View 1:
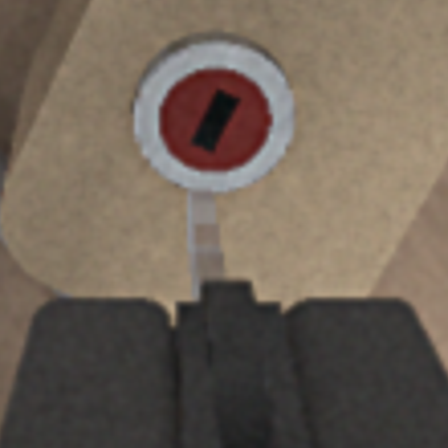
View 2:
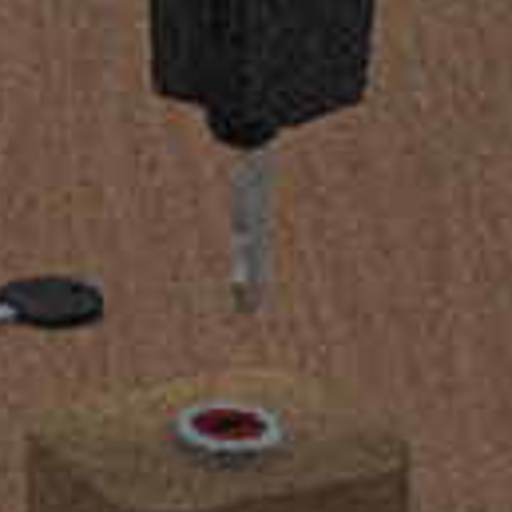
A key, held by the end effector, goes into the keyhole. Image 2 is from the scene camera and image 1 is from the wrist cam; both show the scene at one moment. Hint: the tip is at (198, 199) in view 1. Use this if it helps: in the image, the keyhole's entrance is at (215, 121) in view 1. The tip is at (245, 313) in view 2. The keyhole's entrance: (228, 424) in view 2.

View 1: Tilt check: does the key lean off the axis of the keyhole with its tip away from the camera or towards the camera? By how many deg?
Towards, 1°
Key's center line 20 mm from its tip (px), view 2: (248, 193)
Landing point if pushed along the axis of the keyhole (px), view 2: (243, 428)
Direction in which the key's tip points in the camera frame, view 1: [0.00, -0.46, 0.89]
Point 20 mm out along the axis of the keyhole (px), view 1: (226, 197)
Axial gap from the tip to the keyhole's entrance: 19.3 mm
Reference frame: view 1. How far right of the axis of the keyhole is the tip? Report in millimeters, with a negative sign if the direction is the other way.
-2.7
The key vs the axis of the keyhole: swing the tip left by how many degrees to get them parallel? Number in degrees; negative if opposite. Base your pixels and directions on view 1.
0
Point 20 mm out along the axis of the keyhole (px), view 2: (230, 306)
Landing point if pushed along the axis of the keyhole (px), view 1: (190, 125)
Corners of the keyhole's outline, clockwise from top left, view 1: (217, 87), (241, 98), (212, 153), (188, 143)
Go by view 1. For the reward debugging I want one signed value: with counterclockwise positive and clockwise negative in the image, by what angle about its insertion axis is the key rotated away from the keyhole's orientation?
25°
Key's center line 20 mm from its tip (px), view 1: (210, 305)
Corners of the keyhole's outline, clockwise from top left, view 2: (205, 424), (242, 417), (252, 424), (214, 431)
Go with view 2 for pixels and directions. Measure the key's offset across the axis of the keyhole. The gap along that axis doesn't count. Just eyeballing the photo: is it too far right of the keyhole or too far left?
It's too far right.
